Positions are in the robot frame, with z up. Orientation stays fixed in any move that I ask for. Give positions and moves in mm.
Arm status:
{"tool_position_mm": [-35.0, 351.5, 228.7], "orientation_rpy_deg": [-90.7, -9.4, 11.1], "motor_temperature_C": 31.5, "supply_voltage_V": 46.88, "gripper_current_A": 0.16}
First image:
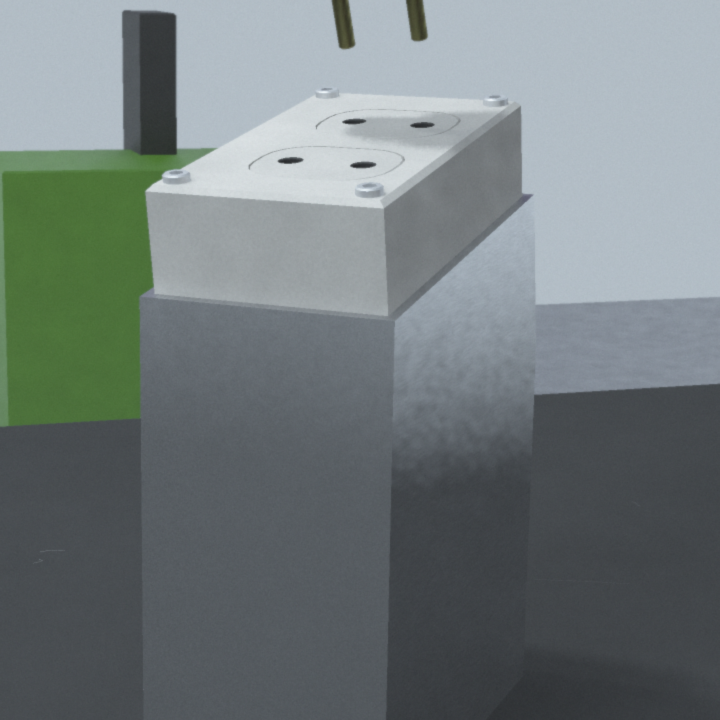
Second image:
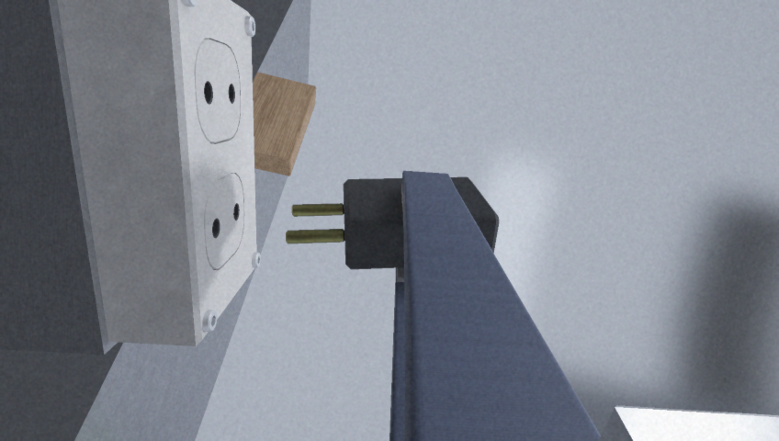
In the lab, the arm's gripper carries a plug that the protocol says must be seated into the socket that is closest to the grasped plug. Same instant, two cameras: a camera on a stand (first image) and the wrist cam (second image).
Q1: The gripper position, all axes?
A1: [-35.0, 351.5, 228.7]

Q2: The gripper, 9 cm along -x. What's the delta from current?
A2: [-90.0, 0.0, 0.0]
